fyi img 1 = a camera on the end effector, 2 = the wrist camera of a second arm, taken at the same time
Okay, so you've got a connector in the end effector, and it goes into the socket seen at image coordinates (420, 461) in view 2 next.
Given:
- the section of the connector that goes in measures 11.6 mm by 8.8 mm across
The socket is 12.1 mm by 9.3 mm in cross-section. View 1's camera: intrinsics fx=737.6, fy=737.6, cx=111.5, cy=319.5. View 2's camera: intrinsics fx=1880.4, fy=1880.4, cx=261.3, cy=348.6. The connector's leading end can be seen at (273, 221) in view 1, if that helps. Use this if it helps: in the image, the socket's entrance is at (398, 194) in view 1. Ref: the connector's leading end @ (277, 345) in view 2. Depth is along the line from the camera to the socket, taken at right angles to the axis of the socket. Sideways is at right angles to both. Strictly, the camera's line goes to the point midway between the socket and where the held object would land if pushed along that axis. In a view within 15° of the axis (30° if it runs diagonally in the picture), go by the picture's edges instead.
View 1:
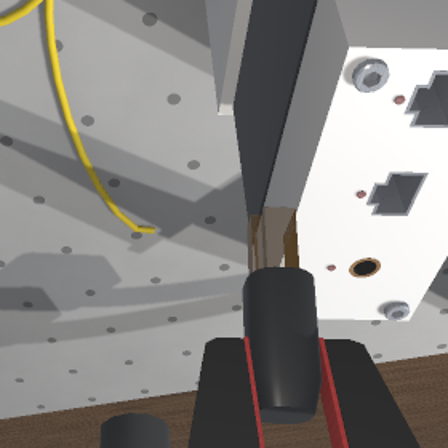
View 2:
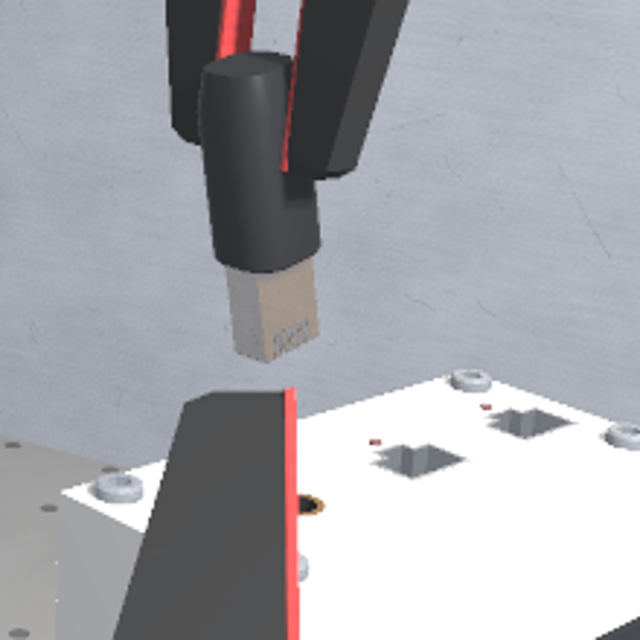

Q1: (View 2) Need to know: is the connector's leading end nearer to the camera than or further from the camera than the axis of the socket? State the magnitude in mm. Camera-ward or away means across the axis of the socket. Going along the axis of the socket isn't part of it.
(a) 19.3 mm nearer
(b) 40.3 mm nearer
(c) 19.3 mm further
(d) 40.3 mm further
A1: c
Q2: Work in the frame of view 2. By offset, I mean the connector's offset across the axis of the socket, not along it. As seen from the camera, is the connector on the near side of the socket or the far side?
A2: far
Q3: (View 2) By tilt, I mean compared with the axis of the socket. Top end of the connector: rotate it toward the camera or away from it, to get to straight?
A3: Away
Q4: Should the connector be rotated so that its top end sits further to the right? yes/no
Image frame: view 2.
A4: yes
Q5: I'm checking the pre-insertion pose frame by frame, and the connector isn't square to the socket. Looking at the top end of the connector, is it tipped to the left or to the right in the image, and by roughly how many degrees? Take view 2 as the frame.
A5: To the left, about 8.9°
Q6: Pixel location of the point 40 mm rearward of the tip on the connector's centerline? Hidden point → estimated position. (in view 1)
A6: (283, 395)
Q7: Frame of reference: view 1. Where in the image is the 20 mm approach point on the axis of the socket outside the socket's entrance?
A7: (419, 262)
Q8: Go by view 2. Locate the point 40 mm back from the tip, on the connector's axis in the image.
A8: (251, 91)
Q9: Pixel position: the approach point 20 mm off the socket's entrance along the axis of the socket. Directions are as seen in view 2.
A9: (434, 327)
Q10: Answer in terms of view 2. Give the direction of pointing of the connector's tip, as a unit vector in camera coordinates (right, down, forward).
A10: [0.10, 0.90, 0.43]
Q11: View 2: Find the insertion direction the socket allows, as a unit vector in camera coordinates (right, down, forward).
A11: [-0.07, 0.95, 0.31]
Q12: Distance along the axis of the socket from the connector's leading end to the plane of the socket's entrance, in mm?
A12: 9.2 mm
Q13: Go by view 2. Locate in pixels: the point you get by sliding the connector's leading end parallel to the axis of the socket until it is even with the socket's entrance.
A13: (273, 402)
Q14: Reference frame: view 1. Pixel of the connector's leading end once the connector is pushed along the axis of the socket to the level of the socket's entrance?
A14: (269, 191)
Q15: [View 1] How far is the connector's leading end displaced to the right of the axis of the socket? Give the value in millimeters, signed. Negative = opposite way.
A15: -27.0
